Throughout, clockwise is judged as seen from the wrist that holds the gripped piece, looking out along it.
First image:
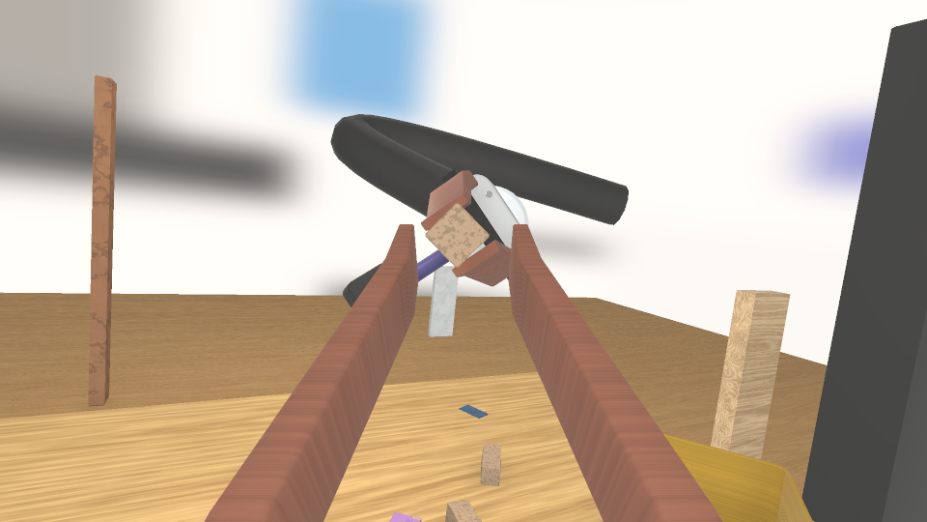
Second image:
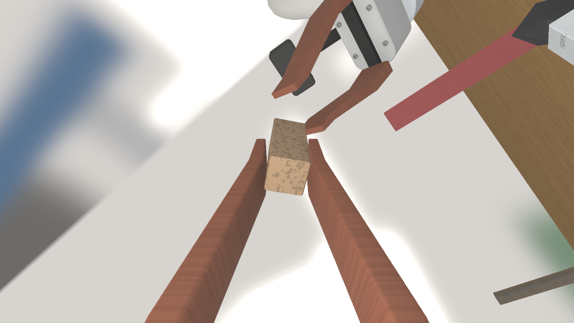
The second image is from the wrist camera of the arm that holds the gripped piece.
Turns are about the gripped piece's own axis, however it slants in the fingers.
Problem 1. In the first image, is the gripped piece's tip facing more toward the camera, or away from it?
toward
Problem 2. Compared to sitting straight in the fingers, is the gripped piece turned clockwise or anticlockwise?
clockwise
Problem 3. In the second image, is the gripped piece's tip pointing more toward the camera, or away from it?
away
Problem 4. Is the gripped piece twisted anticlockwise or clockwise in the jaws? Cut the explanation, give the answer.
clockwise
